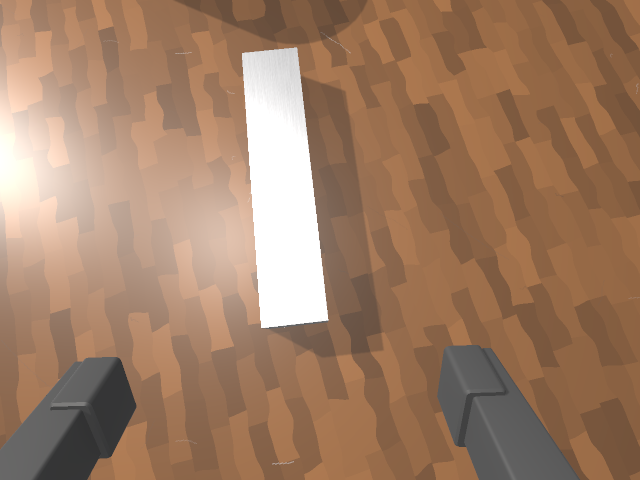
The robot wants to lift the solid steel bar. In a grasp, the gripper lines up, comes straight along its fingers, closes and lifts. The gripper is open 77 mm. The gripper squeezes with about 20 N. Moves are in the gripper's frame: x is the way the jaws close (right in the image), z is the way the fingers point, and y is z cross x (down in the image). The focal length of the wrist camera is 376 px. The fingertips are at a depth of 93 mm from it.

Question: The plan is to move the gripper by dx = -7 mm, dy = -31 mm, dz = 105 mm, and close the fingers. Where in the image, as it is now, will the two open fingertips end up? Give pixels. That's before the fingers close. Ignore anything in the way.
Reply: [197, 159] and [362, 153]

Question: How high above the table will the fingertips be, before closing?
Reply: 14 mm

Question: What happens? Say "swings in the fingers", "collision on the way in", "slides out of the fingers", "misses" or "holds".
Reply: holds
